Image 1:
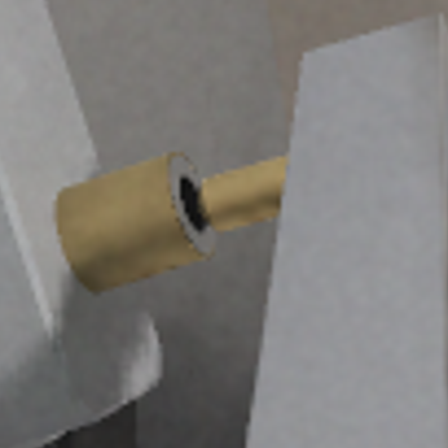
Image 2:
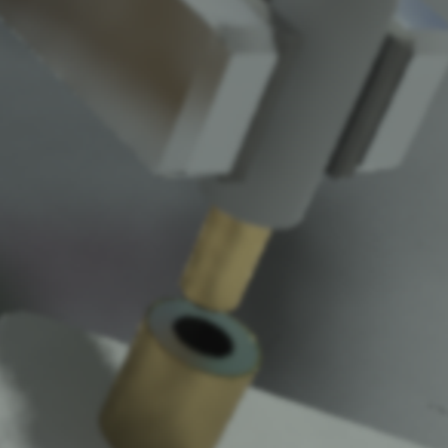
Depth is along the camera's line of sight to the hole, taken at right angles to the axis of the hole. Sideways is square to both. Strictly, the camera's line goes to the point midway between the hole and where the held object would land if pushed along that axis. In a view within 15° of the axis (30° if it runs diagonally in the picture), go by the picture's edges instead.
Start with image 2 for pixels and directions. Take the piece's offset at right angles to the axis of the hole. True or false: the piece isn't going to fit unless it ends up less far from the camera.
True
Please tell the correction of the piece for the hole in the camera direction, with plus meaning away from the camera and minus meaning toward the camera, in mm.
-2.5 mm
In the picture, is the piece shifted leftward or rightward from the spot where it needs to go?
It's shifted leftward.
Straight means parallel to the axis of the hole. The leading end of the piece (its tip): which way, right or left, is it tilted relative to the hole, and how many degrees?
Right, 2°
